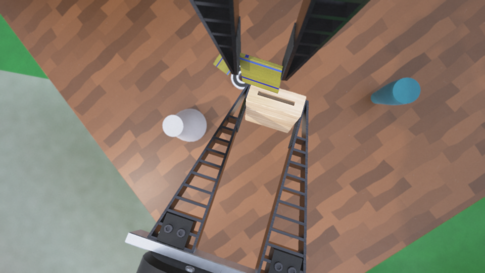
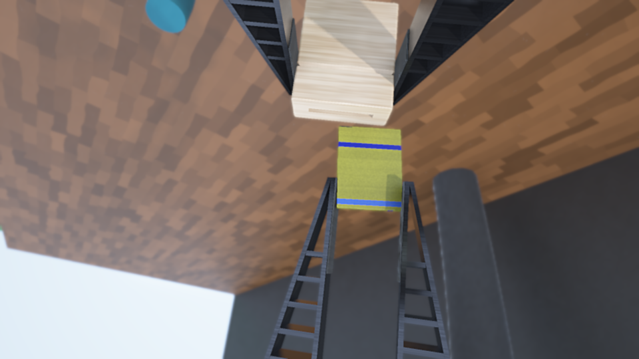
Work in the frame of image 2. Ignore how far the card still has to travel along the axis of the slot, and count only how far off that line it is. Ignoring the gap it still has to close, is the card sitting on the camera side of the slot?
No
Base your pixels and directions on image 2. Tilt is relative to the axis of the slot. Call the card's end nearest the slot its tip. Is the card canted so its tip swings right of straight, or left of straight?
Left
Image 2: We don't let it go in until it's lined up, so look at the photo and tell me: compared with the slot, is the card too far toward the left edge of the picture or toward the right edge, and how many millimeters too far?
Toward the right edge, 11.6 mm
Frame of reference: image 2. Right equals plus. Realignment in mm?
-11.6 mm
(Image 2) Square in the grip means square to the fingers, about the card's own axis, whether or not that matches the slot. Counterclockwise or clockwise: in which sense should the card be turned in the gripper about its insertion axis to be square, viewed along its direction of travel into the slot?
Counterclockwise
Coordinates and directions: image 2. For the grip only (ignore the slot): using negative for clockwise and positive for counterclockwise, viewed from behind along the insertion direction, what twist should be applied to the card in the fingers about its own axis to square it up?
14.2°
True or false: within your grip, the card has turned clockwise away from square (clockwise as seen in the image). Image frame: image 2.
True
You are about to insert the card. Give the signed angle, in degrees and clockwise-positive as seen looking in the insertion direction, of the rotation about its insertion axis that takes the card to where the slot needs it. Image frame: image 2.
-3.5°
